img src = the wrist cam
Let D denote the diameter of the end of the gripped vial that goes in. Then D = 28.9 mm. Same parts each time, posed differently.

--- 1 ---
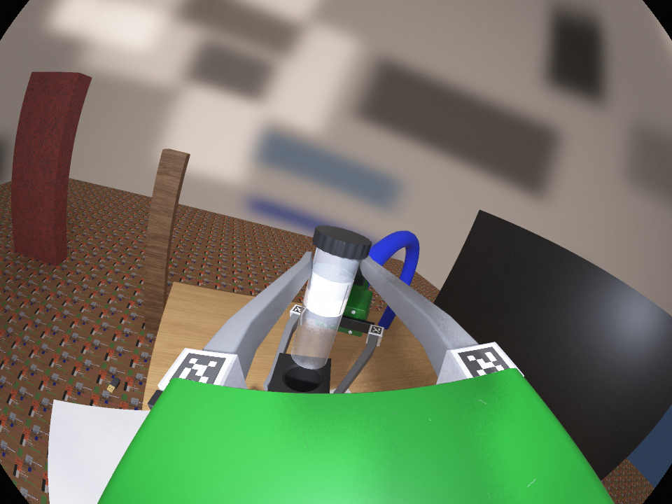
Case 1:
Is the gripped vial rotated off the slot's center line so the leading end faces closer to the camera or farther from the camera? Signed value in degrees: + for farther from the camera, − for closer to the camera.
+1
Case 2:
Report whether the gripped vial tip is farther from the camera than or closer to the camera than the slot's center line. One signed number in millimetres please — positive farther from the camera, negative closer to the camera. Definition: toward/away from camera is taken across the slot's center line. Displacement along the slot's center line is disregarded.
+0.7
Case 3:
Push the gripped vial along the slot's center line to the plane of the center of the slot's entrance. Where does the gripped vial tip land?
(308, 376)
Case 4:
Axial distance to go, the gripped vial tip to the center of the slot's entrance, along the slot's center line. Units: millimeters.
23.0 mm

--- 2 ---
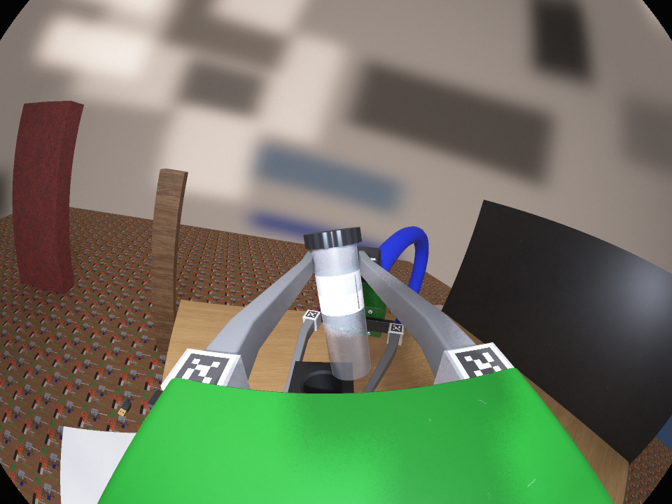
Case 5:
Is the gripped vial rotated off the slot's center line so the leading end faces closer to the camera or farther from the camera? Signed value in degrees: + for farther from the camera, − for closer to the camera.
-9
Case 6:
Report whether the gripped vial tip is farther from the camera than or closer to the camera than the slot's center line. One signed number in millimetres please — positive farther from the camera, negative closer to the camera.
+2.4
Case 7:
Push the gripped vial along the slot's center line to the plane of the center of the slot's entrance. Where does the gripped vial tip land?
(351, 382)
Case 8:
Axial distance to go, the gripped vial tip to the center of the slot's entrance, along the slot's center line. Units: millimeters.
13.9 mm

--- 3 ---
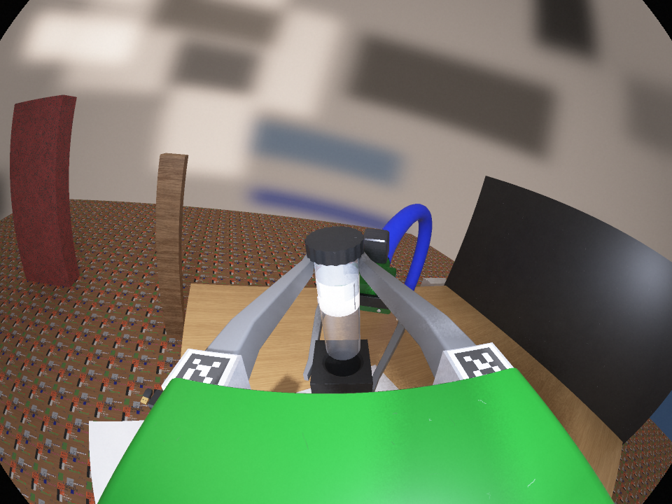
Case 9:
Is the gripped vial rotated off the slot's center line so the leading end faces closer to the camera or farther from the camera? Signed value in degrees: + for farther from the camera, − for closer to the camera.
+7
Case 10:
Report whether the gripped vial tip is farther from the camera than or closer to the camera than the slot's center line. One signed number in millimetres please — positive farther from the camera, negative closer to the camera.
+7.6
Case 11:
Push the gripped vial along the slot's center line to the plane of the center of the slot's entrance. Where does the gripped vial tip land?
(343, 355)
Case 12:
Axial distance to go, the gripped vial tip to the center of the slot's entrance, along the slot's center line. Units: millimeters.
9.5 mm

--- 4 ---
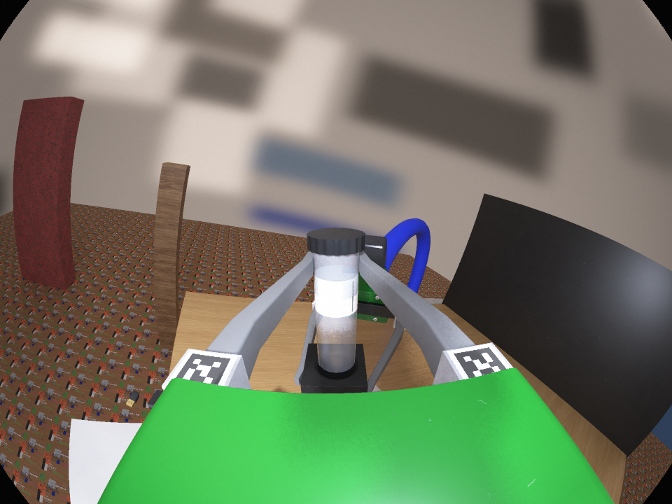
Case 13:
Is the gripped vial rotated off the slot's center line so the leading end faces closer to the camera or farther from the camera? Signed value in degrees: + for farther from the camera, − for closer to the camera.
0
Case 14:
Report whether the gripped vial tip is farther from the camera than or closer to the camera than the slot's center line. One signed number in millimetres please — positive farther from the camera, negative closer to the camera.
0.0
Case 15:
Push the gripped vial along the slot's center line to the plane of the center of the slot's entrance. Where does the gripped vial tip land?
(336, 364)
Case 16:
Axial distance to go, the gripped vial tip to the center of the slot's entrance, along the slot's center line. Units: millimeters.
4.0 mm

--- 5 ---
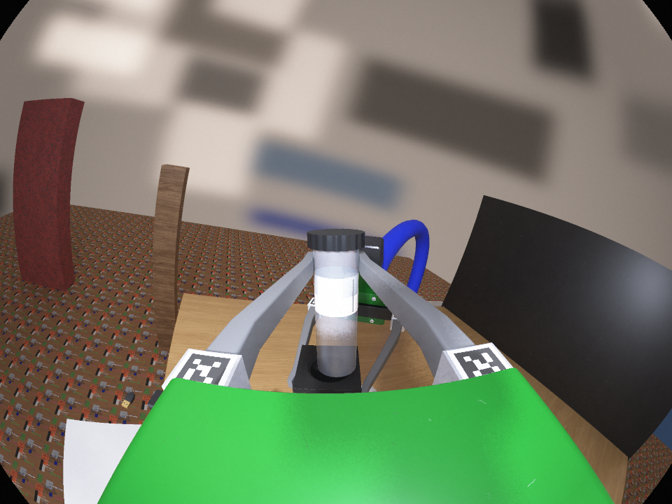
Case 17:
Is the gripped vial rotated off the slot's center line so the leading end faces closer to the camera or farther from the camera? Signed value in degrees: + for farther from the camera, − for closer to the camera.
-4
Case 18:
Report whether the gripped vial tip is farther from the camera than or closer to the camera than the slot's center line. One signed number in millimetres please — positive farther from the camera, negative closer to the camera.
-2.3
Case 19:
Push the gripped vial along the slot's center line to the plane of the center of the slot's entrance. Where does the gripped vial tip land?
(336, 368)
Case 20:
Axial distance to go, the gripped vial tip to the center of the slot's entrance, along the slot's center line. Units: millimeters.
2.8 mm

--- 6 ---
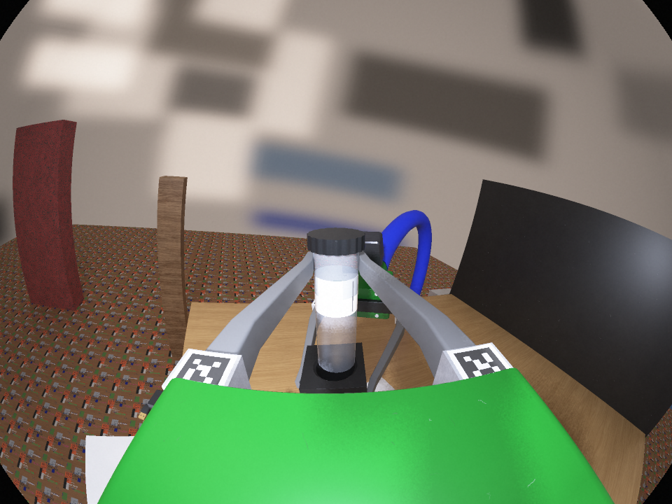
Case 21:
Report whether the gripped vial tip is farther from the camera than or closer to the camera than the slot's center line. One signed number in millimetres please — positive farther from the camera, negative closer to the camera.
+2.5
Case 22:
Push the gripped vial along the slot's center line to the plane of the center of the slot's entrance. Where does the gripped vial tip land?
(336, 363)
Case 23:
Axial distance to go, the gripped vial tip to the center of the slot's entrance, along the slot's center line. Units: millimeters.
2.6 mm

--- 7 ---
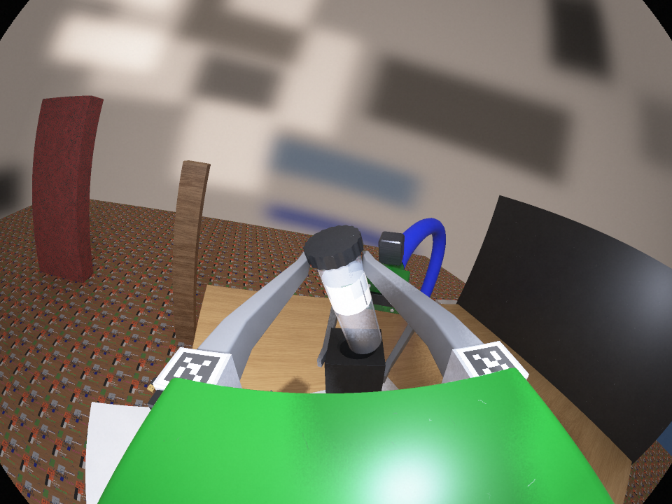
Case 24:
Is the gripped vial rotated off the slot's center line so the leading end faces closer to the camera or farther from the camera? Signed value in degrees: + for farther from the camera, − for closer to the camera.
+17
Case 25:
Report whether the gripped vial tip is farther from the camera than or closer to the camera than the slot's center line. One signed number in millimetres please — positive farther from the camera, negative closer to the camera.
-1.1
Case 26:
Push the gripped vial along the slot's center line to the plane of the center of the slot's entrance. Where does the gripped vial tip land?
(364, 347)
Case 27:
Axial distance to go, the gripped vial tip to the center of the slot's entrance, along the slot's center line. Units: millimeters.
7.4 mm

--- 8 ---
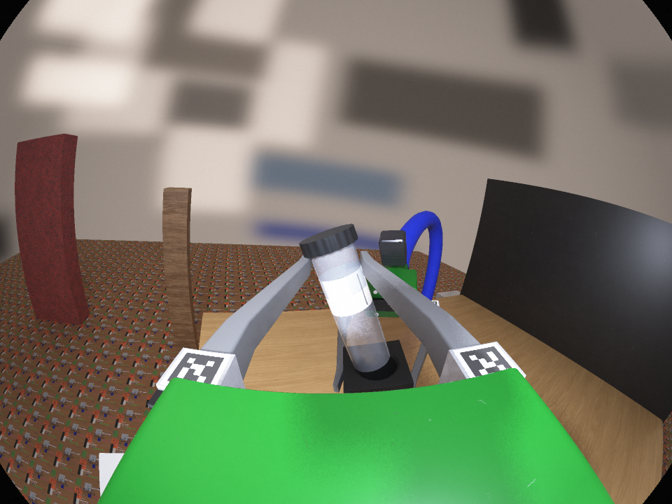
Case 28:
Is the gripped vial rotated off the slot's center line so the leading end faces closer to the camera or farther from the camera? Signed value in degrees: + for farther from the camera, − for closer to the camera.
-1
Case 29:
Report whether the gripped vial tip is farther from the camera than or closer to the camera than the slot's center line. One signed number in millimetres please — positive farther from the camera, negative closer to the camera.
+2.8
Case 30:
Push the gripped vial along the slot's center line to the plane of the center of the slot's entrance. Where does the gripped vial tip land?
(371, 362)
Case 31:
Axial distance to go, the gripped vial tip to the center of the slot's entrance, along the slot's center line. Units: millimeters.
2.8 mm
